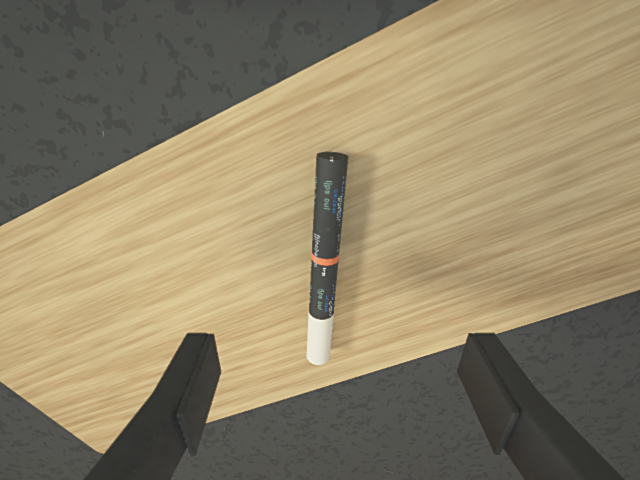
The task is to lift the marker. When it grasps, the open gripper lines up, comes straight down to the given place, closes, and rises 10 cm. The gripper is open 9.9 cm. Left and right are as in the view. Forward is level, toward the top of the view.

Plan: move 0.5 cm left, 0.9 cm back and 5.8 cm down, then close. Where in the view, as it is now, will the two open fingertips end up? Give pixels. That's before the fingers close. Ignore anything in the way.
(238, 285) and (411, 285)

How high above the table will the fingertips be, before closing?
1.8 cm

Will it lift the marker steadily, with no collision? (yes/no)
no

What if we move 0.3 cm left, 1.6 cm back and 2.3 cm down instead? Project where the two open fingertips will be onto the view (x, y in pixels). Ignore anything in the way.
(230, 338) and (431, 338)

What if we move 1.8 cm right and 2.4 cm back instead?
(267, 391) and (490, 390)

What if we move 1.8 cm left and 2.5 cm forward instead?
(159, 304) and (427, 304)

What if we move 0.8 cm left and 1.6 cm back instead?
(204, 380) and (434, 379)
